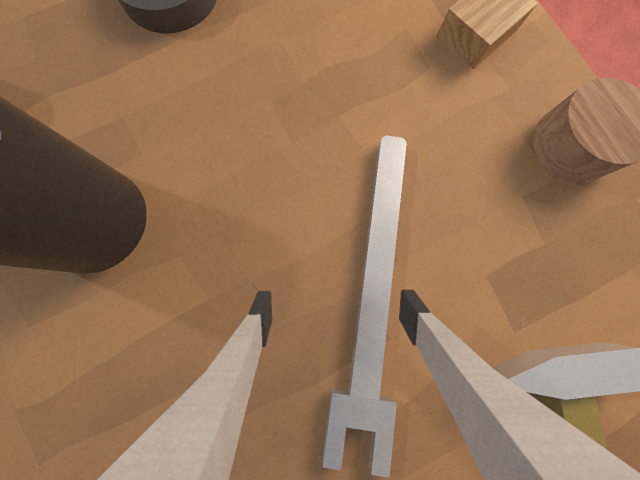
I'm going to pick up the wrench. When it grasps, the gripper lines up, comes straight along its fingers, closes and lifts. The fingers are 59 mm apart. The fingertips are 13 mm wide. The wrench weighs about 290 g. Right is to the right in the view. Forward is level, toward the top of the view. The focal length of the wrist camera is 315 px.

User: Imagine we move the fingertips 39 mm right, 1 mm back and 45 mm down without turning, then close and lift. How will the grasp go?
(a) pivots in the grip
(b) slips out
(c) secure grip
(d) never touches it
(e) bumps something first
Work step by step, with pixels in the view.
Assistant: Open fingertips: (347, 304) and (444, 303)
Their height above the table: 7 mm
Way in: clear.
The fingers overlap it by 5 mm from their tips.
Width at the pads: 16 mm
Once gripped, the pads press on it about 5° from head-on.
Weight: about 290 g
Center of mass: (373, 304)
The pads can hold that.
Answer: c

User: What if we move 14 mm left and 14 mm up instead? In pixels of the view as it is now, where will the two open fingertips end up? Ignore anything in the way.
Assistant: (234, 307) and (376, 305)

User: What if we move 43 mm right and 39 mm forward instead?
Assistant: (363, 223) and (484, 223)
